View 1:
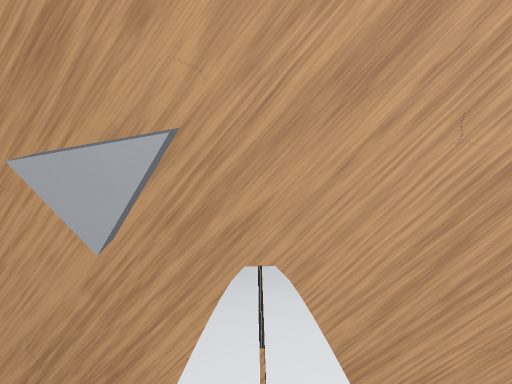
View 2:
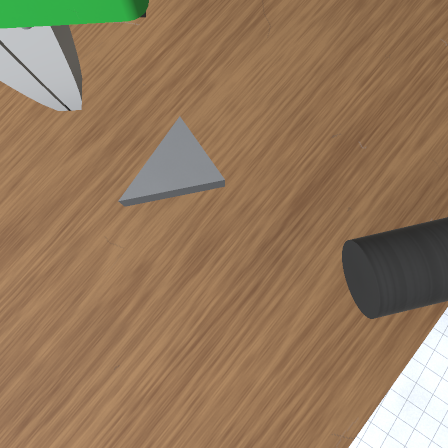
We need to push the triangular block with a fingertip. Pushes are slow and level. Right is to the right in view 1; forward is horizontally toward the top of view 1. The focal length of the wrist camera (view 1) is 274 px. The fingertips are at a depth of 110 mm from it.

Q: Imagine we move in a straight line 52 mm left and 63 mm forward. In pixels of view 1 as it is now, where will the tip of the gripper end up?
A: [98, 114]

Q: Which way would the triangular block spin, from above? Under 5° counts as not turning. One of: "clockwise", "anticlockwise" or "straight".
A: anticlockwise

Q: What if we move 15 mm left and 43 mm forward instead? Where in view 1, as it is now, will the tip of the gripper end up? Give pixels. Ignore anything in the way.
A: [216, 173]
